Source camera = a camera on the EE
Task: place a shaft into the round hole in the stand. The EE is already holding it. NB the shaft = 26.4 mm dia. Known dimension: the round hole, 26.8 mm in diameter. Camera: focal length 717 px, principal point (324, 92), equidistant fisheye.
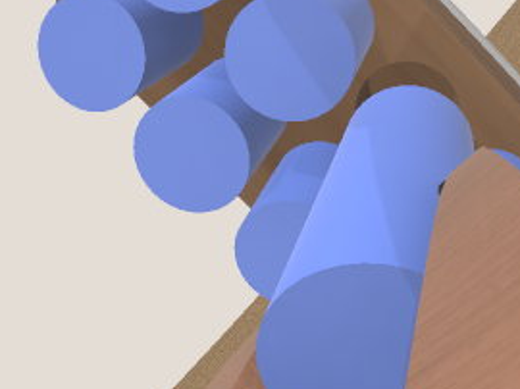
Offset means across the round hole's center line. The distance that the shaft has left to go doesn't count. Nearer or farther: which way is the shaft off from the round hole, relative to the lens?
Nearer

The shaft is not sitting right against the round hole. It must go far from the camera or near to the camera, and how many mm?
Far from the camera, by 3 mm.

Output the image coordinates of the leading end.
(408, 148)

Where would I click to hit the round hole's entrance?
(407, 113)

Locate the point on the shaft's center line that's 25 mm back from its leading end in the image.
(401, 197)

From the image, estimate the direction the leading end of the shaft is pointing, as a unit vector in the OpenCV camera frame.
[0.16, -0.26, 0.95]

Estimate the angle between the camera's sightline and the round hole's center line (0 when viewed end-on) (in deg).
17
